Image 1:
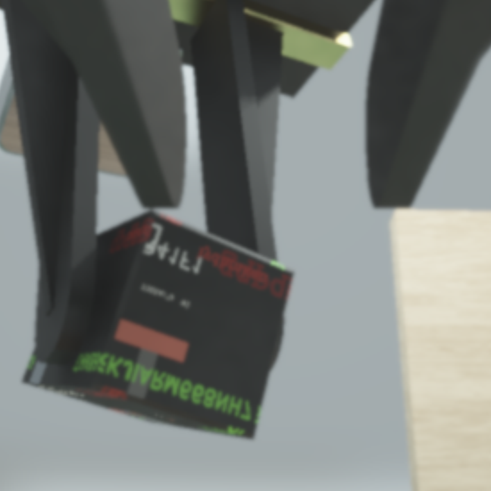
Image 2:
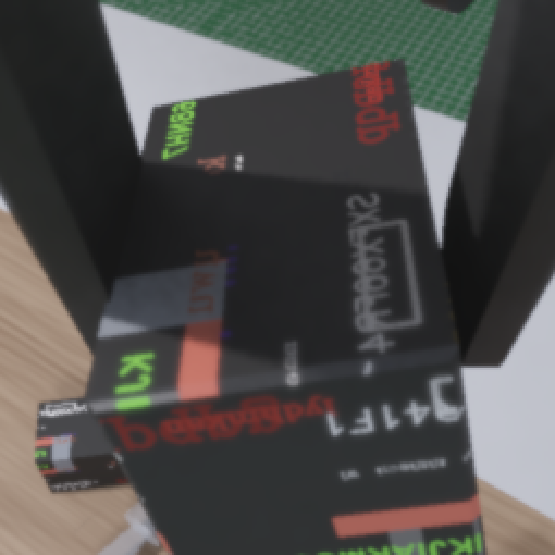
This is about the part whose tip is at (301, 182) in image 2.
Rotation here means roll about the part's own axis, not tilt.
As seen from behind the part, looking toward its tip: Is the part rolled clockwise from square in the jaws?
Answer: No
